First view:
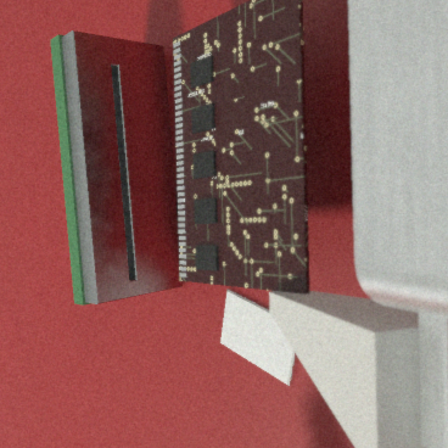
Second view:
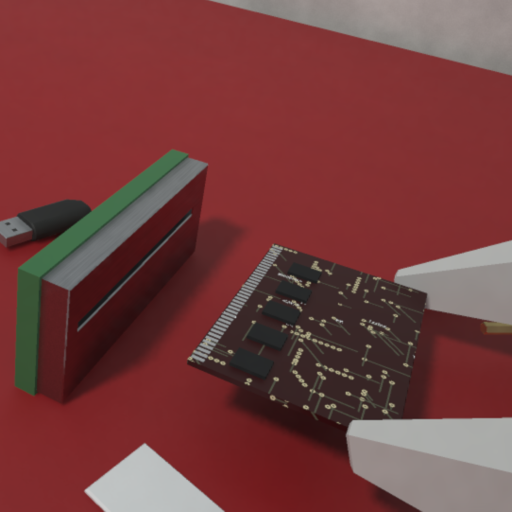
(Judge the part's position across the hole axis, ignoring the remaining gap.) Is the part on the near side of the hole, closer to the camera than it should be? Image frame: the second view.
No

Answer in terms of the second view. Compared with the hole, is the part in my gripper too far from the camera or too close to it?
It's too far from the camera.
